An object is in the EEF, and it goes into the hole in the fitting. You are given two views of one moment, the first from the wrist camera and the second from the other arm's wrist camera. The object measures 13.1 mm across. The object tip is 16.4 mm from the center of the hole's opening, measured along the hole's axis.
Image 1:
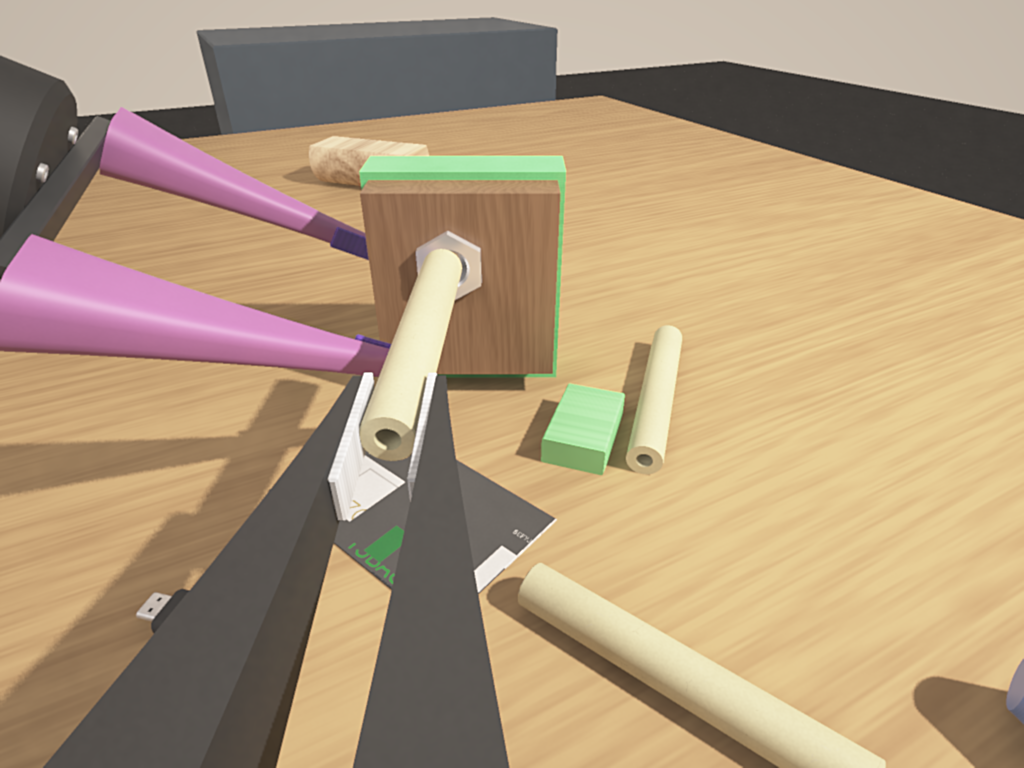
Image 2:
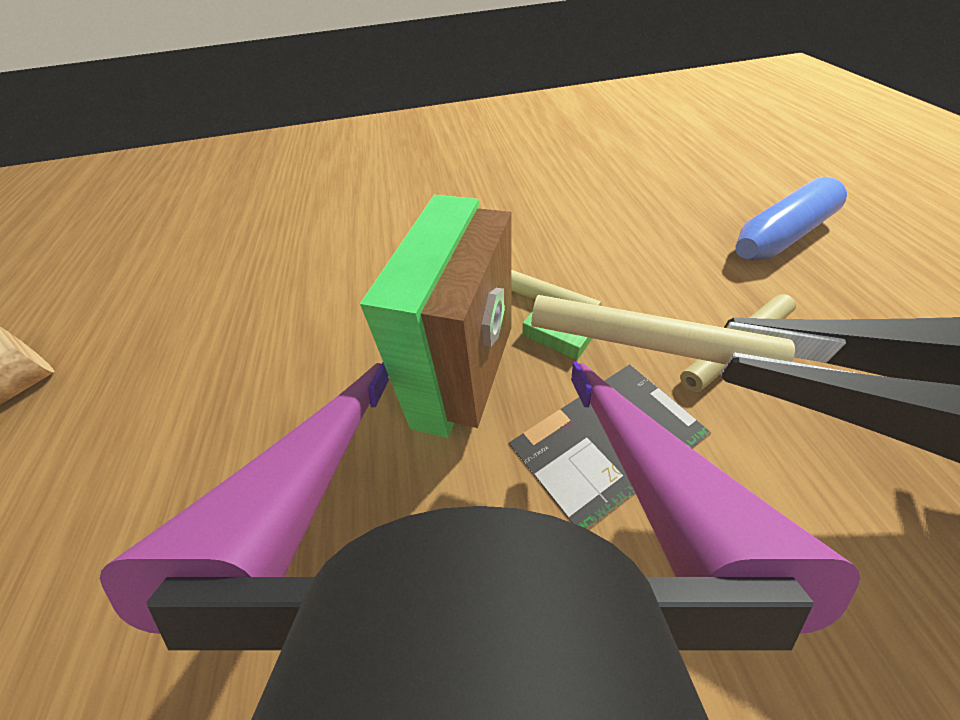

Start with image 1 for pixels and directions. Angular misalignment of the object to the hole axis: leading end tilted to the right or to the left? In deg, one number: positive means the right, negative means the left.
2.2
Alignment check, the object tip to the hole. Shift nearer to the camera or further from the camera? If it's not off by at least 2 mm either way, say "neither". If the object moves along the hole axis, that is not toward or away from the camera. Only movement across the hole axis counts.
further
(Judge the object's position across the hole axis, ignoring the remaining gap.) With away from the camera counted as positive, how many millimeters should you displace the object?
8 mm
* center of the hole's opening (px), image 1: (448, 269)
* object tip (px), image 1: (442, 267)
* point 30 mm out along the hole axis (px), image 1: (441, 307)
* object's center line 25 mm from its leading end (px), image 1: (431, 301)
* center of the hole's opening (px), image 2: (497, 317)
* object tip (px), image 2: (535, 310)
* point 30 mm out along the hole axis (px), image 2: (566, 328)
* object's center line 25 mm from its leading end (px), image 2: (596, 322)
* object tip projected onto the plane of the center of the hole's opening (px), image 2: (496, 304)
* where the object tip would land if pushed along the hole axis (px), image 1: (446, 248)
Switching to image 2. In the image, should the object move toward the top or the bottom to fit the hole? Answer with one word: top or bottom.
bottom
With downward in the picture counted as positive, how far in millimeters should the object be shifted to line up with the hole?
+5 mm
